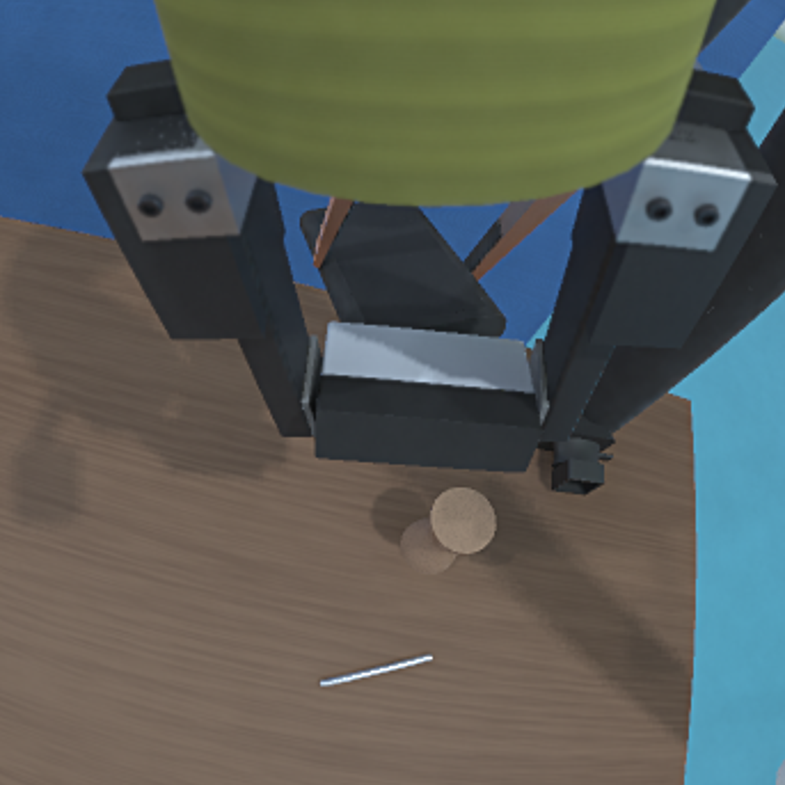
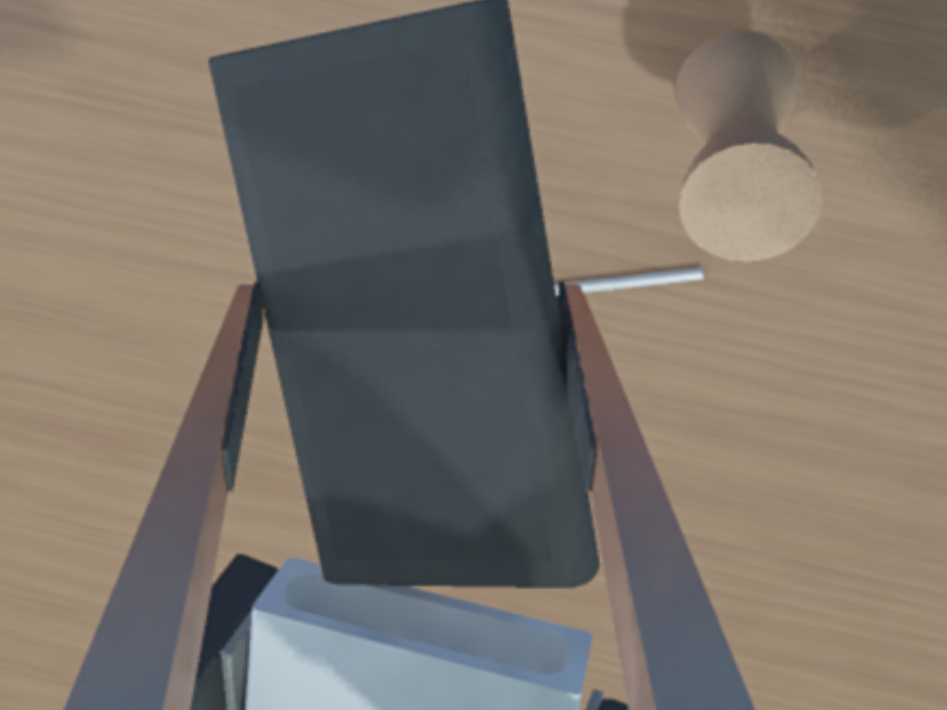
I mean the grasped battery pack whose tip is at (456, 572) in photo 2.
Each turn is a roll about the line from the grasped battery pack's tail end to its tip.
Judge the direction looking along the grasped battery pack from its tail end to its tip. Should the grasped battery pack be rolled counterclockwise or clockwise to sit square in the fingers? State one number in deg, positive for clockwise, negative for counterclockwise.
-22.6
